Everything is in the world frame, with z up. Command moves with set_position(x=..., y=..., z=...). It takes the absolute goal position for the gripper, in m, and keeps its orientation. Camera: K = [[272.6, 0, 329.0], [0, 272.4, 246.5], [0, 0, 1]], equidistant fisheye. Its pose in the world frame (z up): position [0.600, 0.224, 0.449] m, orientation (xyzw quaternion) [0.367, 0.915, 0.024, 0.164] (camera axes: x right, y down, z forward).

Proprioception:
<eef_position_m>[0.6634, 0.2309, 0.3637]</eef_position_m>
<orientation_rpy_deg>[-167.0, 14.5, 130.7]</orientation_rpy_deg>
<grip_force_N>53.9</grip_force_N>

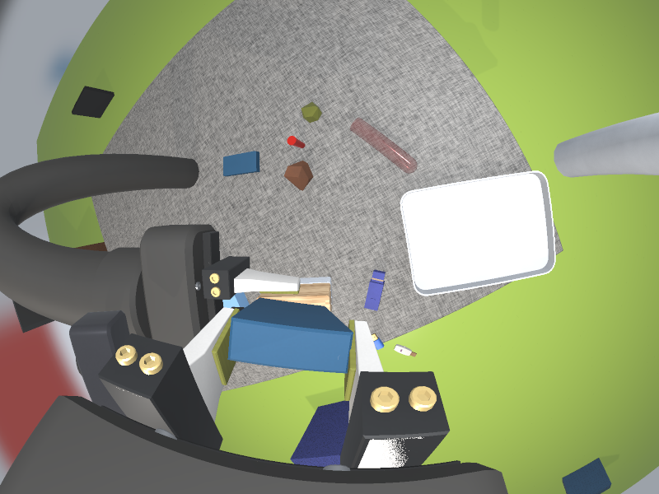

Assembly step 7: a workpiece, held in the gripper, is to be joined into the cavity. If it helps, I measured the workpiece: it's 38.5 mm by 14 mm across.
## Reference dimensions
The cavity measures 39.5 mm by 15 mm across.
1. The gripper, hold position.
set_position(x=0.6634, y=0.2309, z=0.3637)

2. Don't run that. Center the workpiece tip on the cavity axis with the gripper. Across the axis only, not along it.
set_position(x=0.6633, y=0.2320, z=0.3635)
